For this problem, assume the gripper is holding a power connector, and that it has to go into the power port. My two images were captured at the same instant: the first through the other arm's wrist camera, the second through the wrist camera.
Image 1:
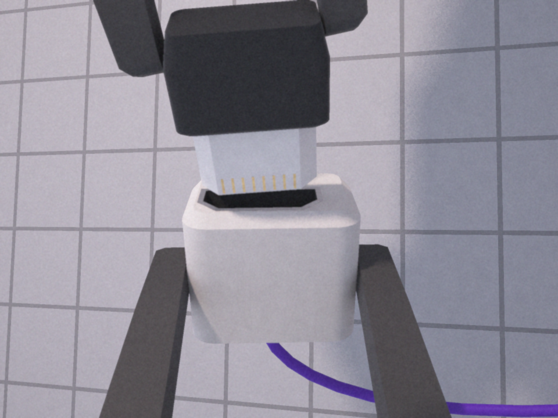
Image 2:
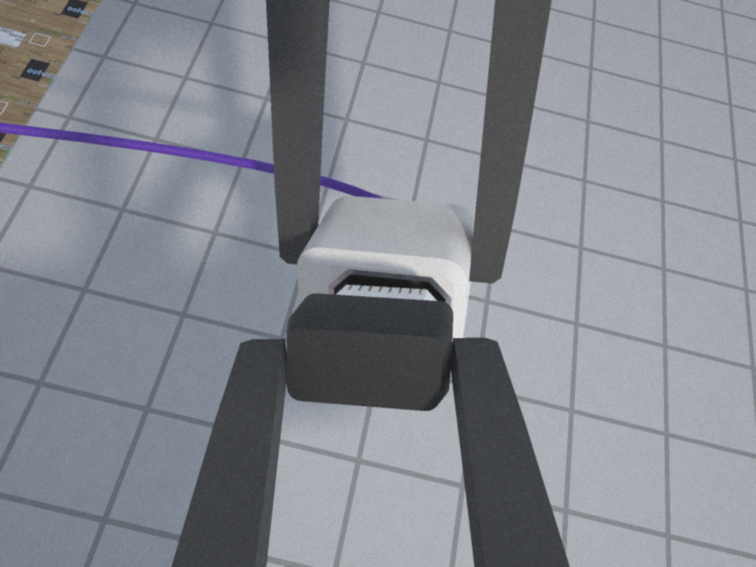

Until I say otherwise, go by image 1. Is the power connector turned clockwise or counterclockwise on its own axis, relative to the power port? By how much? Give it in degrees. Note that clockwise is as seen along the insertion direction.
1° counterclockwise
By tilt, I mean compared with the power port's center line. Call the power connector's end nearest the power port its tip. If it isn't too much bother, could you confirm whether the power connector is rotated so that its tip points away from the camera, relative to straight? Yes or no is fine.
Yes
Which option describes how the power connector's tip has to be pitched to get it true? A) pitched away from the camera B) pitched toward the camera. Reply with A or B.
B
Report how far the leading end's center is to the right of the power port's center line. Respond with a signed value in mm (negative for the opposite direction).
-0.1
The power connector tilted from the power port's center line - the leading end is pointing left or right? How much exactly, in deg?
3° right
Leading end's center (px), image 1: [259, 179]
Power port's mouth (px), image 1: [260, 198]
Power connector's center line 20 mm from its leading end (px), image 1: [250, 89]
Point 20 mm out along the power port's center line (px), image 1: [257, 102]
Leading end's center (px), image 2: [385, 308]
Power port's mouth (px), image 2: [388, 297]
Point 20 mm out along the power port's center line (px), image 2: [370, 353]
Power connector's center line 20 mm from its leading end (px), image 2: [373, 342]
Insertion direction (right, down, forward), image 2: [0.19, -0.49, 0.85]
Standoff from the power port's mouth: 4.3 mm
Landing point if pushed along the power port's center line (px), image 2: [389, 297]
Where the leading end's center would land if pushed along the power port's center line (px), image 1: [259, 198]
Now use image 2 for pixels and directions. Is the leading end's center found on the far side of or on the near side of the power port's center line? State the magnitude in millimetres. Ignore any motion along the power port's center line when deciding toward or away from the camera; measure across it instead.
0.0 mm
